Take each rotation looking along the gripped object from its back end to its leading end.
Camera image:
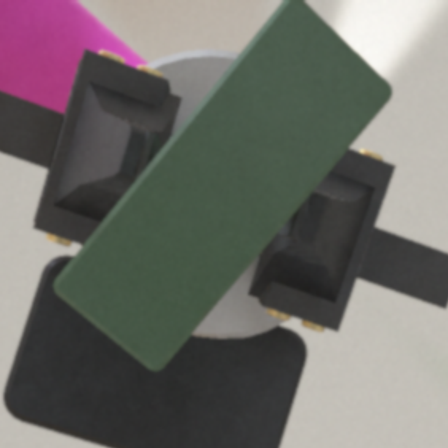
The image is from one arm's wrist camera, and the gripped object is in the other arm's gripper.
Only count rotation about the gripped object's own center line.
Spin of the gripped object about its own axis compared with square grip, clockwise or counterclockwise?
counterclockwise
